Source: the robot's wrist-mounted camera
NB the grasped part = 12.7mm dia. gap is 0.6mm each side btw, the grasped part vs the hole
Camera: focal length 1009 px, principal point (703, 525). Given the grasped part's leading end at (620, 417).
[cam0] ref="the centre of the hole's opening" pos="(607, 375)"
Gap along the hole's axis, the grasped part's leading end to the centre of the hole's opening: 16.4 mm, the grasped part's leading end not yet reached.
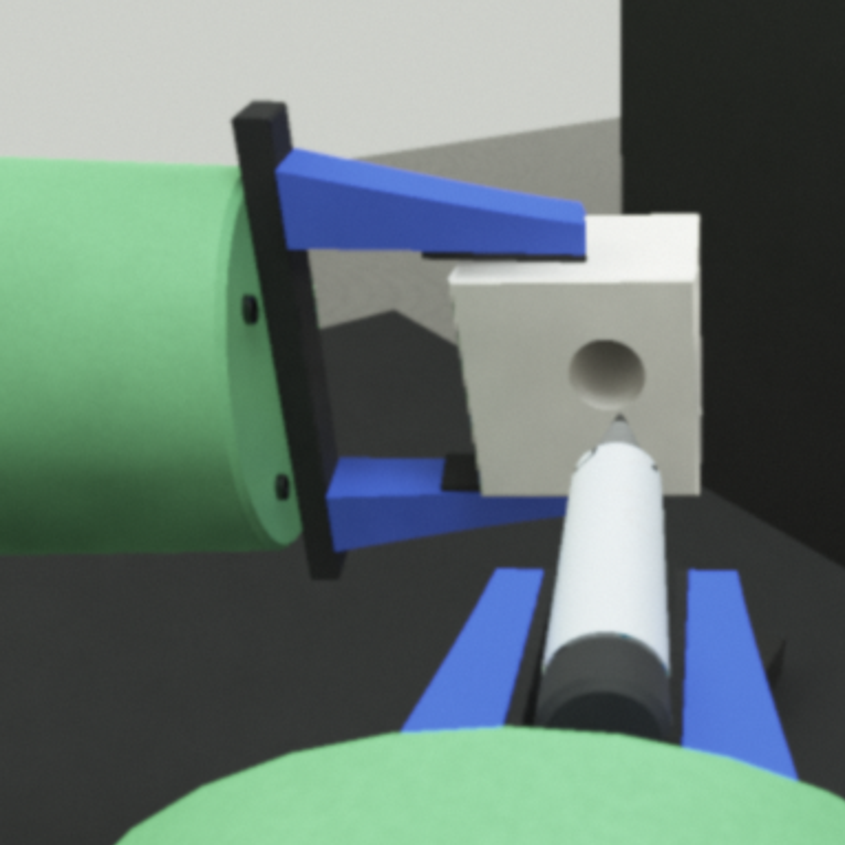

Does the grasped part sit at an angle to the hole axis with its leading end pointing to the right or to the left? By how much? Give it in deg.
2° left
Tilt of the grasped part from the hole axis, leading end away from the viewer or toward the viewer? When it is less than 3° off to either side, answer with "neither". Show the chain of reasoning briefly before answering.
Leading end at (620, 417)
50 mm back along its center line: (612, 558)
If it were straight, that would be at (589, 601)
The difference has a component of 44.1 px toward the viewer
At about 6.43 px/mm, that's 44.1 / 6.43 = 6.9 mm
Its rear end leans asin(6.9 / 50) = 8° that way, so its leading end points away from the viewer
So: Away
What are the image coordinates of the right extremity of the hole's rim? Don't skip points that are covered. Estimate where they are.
(644, 382)
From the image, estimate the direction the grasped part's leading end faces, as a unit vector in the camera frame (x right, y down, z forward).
[-0.06, -0.44, 0.89]
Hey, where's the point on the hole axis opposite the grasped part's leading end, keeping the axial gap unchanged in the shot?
(598, 417)
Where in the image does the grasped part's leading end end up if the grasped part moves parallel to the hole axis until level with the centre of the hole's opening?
(627, 374)
